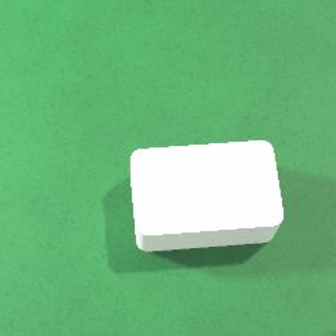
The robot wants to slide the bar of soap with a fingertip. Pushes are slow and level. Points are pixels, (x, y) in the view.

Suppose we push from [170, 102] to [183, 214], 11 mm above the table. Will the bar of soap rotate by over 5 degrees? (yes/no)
yes

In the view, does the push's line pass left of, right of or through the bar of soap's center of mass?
Left of it

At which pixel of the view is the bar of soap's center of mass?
[203, 196]
